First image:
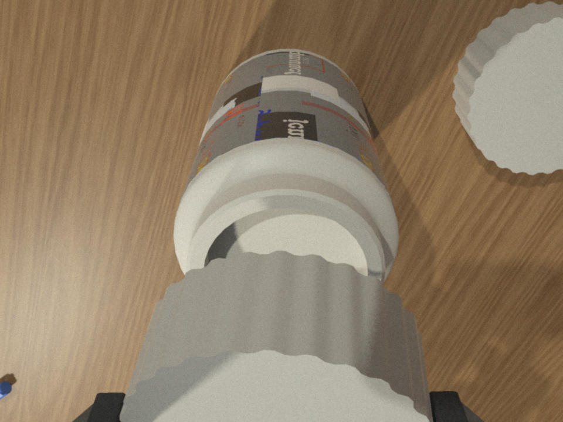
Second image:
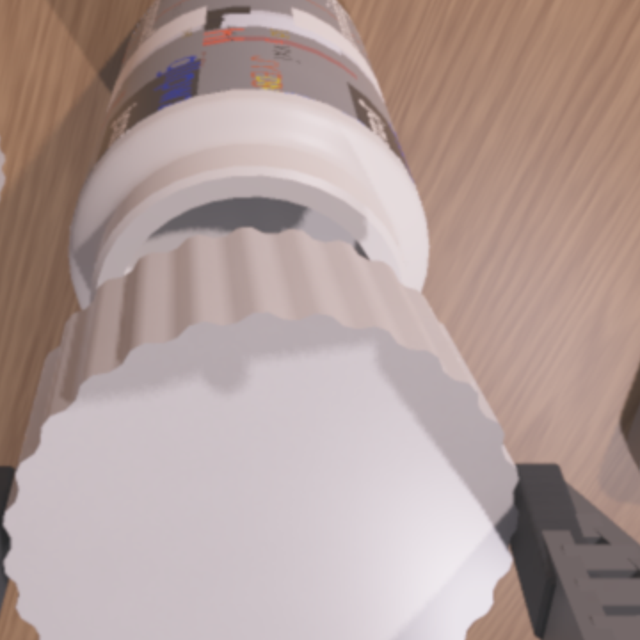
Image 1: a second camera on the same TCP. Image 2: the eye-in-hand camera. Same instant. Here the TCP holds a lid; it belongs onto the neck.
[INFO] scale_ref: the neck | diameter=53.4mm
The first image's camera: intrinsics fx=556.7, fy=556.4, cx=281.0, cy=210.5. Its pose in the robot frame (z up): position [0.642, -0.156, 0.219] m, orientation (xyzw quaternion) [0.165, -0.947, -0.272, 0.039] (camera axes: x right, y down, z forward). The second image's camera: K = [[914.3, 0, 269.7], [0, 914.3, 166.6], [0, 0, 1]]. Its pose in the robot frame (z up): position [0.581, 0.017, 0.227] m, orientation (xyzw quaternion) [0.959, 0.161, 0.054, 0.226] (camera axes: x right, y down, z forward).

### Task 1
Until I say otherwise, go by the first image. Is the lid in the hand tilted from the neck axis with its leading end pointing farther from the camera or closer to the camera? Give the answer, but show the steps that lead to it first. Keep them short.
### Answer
If it were straight, the lid would be seen about 46° from end-on
It's seen about 53° from end-on
Its tail end leans 53 - 46 = 7° farther from the camera, so its leading end points closer to the camera
Answer: closer
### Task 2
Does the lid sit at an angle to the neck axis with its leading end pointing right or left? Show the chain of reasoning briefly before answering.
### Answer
Leading end at (284, 348)
10 mm back along its center line: (280, 386)
If it were straight, that would be at (283, 383)
The difference has a component of 3.1 px left
At about 4.72 px/mm, that's 3.1 / 4.72 = 0.7 mm
Its tail end leans asin(0.7 / 10) = 4° that way, so its leading end points right
Answer: right
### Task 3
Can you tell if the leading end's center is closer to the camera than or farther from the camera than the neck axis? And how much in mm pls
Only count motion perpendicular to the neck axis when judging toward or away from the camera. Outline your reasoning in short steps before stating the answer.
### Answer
The first image: leading end at (284, 348), neck at (285, 277)
The second image: leading end at (252, 425), neck at (250, 312)
Let g be the gap along the axis, d the offset away from the first image's camera, and s the offset to the right in the first image
s ≈ 0.0 mm
In the first image it looks 15.8 mm out along the axis: 0.63 g + 0.78 d = 15.8
In the second image it looks 15.8 mm out along the axis: 0.58 g - 0.81 d - 0.01 s = 15.8
Solving: g = 26.1 mm, d = -0.8 mm
Answer: 0.8 mm closer
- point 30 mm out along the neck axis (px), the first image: (284, 363)
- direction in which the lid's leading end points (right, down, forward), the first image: [0.08, -0.63, 0.77]
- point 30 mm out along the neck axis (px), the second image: (253, 441)
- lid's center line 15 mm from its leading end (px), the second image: (262, 496)
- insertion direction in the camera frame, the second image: [-0.03, -0.45, 0.89]
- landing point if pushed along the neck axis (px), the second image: (250, 315)
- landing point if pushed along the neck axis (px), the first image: (285, 275)
